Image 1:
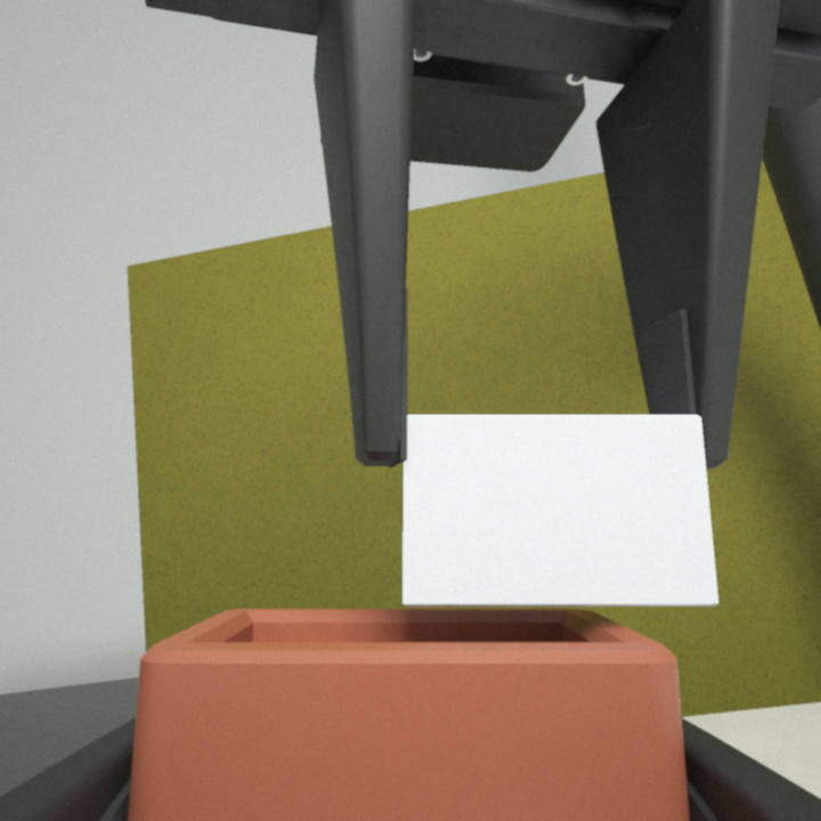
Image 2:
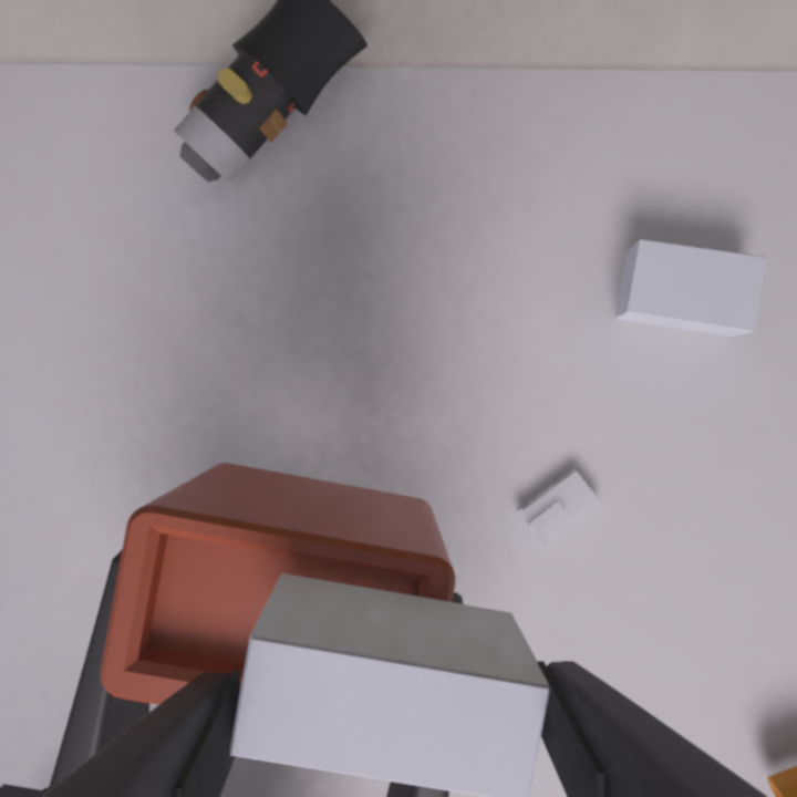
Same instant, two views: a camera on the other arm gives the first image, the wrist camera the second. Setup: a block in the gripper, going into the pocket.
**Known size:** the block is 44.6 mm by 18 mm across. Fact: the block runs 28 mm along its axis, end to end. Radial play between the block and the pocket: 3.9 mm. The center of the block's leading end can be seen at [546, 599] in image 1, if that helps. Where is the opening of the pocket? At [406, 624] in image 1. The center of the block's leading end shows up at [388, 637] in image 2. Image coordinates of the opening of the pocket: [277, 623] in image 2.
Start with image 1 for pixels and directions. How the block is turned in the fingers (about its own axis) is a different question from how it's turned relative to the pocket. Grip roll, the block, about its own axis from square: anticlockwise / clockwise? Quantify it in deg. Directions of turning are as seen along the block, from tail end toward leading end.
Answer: Clockwise, 11°

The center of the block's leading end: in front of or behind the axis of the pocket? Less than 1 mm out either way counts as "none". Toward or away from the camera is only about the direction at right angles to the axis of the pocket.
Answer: Behind

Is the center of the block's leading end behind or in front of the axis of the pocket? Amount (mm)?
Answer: Behind, 4.8 mm

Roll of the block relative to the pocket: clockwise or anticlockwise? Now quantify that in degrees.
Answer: 0°

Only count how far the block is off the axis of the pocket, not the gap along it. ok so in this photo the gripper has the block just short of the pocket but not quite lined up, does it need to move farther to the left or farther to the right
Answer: farther to the left

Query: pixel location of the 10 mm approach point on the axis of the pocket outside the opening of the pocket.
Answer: [406, 555]

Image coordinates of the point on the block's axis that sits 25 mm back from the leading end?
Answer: [540, 439]

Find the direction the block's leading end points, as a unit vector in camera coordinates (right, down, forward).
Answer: [0.00, 0.98, -0.19]

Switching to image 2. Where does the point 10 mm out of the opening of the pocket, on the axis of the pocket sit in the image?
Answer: [267, 646]

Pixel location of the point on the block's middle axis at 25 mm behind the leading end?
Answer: [390, 711]

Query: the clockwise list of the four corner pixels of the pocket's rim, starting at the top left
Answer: [156, 535], [420, 582], [396, 709], [133, 663]

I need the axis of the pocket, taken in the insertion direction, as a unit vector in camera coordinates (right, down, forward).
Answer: [-0.02, -0.03, 1.00]

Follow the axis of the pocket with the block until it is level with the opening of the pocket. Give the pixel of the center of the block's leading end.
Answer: [388, 630]

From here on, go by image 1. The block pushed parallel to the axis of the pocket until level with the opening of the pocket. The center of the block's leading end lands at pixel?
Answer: [547, 621]
